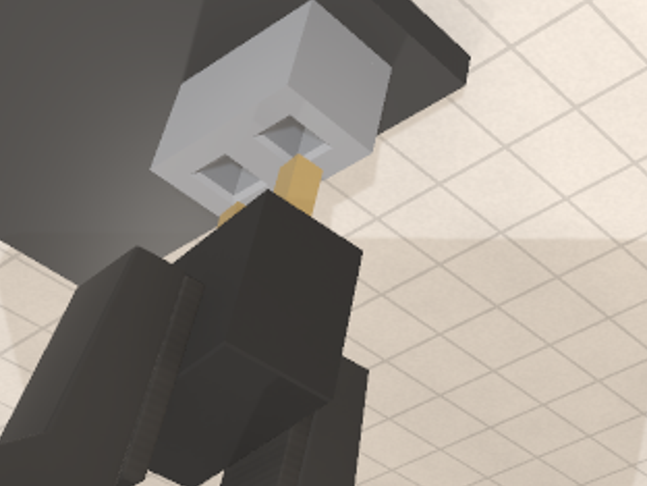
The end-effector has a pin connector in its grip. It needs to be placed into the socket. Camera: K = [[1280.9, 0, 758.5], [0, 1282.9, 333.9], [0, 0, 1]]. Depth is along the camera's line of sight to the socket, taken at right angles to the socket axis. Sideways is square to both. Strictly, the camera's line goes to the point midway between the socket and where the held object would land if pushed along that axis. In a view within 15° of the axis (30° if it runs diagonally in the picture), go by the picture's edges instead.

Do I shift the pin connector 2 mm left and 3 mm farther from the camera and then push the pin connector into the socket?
No. Swing the pin connector's tail end 4° farther from the camera, pivoting on its tip. Twist it 5° clockwise, as seen from its tail end. Then make that move, and slide it straight in.

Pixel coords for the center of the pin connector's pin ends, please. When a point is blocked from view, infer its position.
(271, 192)

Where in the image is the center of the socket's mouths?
(260, 161)

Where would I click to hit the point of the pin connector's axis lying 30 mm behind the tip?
(218, 382)

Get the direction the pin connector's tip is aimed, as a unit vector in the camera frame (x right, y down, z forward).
[-0.05, -0.76, 0.65]

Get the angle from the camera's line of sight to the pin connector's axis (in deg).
46°

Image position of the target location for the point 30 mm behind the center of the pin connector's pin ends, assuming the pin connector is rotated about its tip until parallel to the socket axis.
(214, 391)

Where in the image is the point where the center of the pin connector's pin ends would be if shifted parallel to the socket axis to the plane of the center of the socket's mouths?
(282, 153)
